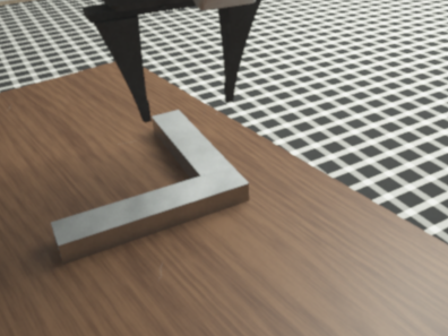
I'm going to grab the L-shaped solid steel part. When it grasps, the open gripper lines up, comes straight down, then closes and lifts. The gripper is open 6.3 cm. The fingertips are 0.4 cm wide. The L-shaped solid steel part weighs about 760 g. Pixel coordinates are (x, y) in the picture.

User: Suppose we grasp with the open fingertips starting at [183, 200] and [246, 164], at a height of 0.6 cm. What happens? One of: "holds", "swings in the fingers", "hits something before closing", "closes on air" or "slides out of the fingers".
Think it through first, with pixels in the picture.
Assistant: Way in: a finger hits the L-shaped solid steel part at [183, 191].
Answer: hits something before closing
